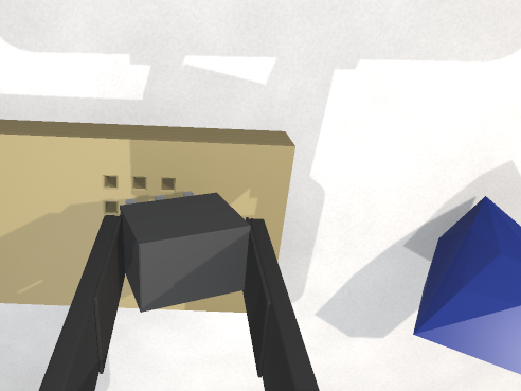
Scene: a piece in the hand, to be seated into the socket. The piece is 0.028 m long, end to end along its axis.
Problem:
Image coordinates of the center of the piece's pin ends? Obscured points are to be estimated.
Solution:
(159,212)

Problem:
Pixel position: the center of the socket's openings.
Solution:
(138,196)

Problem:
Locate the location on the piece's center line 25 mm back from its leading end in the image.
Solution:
(191,261)

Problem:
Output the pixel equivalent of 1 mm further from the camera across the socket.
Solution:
3.2

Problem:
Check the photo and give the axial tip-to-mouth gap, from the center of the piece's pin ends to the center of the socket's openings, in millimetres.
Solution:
5.3 mm

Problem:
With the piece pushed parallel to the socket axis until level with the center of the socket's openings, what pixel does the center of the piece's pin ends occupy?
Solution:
(160,203)

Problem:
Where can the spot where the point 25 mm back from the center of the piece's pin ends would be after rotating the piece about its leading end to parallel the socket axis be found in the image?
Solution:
(151,266)

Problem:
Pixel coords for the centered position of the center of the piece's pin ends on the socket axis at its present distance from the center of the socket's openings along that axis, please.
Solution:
(136,205)

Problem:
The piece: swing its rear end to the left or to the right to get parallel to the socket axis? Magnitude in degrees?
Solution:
Left, 20°

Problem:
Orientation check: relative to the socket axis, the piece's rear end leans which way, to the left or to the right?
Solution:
Right

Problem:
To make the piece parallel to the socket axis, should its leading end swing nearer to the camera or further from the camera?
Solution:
Nearer

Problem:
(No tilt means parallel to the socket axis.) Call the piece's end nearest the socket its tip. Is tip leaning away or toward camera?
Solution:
away

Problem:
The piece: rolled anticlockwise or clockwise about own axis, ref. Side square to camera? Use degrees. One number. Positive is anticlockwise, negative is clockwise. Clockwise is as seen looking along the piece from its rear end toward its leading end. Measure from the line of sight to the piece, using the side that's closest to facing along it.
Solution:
-29

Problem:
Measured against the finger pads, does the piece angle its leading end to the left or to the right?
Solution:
Left
